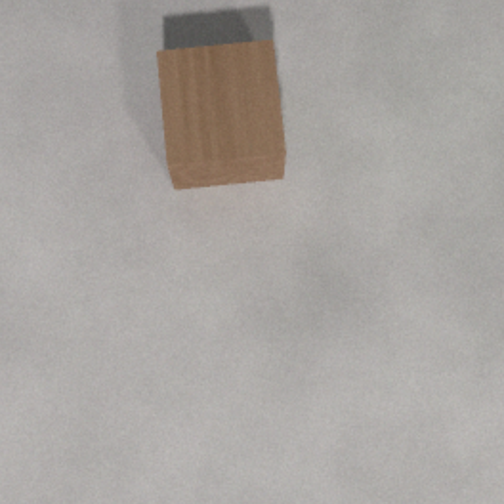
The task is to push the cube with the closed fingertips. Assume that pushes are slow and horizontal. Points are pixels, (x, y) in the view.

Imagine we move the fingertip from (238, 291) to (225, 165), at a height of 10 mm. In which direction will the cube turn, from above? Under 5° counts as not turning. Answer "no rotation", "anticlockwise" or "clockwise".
no rotation

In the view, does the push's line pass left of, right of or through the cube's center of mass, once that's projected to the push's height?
Through it

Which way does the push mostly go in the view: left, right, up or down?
up
